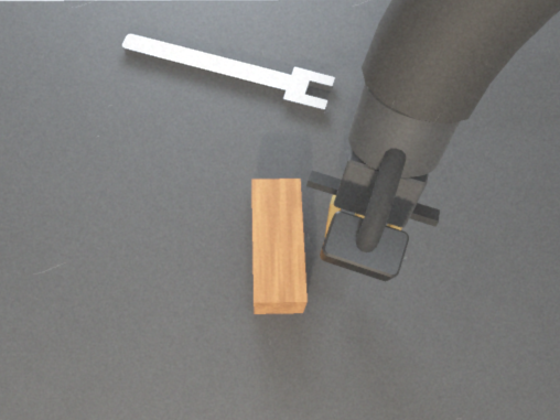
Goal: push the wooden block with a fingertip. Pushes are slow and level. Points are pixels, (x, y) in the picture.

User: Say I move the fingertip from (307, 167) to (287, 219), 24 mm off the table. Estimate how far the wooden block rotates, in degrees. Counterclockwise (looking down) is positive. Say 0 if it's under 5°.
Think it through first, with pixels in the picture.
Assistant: In the picture, it goes mostly down.
The center of mass is at (277, 246).
The push's line passes through the center of mass.
Pushing down, through the center of mass, slides it with almost no turn.
Answer: 0
